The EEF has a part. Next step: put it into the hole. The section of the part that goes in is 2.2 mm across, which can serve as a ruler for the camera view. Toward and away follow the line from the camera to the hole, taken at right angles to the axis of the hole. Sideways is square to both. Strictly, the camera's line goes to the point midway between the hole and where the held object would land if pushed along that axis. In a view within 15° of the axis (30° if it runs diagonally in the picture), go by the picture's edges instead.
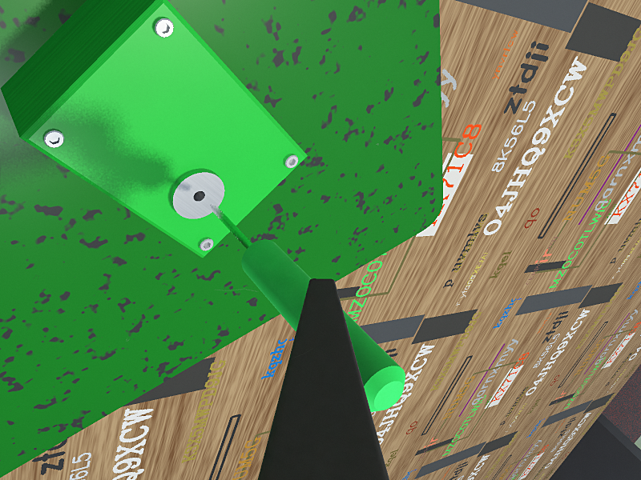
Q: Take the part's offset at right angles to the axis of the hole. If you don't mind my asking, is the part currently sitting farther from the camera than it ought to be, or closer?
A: closer
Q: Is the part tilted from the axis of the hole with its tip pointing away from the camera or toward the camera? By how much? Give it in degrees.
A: away, 8°
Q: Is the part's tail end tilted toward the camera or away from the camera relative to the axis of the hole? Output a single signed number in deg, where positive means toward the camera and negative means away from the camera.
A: +8
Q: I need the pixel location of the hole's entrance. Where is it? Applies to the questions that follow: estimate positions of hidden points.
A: (199, 196)
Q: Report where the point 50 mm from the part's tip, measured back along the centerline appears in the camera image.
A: (287, 287)
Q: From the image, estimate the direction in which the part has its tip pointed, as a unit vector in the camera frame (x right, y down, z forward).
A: [-0.51, -0.44, 0.74]
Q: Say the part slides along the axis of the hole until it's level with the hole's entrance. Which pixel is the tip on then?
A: (198, 187)
